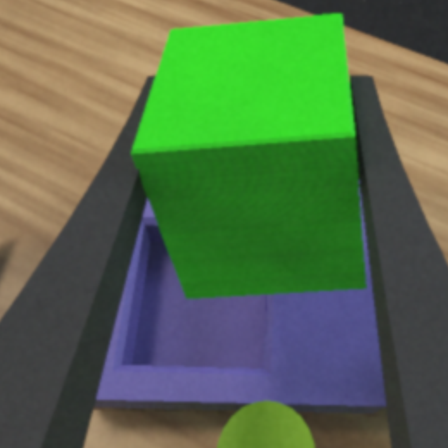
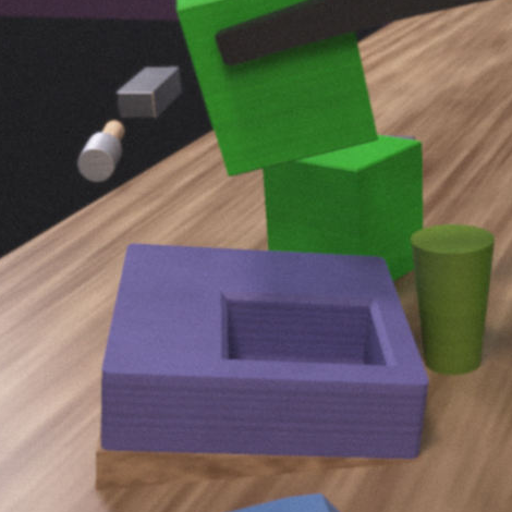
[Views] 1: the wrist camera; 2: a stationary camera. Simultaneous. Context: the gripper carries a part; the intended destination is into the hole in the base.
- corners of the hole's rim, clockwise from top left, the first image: (143, 222), (269, 227), (264, 367), (120, 363)
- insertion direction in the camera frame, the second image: [-0.10, 0.92, 0.38]
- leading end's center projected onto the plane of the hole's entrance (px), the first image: (270, 278)
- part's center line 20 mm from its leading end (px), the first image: (267, 167)
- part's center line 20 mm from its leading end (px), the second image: (280, 61)
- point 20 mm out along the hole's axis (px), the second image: (310, 260)
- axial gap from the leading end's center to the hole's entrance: 52 mm
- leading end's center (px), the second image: (297, 126)
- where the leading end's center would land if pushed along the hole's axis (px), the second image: (283, 295)
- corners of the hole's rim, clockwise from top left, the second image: (227, 293), (369, 300), (388, 362), (228, 356)
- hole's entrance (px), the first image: (200, 290)
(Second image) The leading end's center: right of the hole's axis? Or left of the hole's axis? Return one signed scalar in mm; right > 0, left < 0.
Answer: -7
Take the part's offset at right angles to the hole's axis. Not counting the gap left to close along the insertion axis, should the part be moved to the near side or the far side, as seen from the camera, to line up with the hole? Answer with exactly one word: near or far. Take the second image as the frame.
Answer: near
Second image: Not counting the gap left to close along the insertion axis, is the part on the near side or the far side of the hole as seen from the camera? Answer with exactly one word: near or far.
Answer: far
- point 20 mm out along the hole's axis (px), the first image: (196, 273)
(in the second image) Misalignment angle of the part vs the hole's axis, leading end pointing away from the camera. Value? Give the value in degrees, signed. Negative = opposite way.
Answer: +13
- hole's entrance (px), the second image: (304, 326)
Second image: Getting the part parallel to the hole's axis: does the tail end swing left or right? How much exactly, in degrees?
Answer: 17 degrees right
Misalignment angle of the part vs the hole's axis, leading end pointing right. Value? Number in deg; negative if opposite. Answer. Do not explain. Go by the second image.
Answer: +17
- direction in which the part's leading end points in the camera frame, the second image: [0.20, 0.80, 0.57]
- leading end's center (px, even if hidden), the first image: (278, 222)
